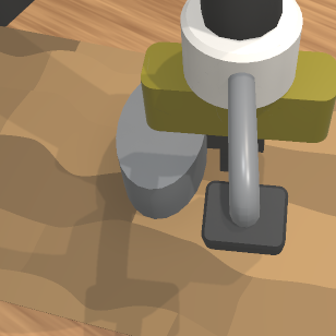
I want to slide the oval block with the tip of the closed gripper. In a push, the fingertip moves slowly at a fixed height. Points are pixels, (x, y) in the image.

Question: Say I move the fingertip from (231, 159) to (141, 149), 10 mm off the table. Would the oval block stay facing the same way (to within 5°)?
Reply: Yes
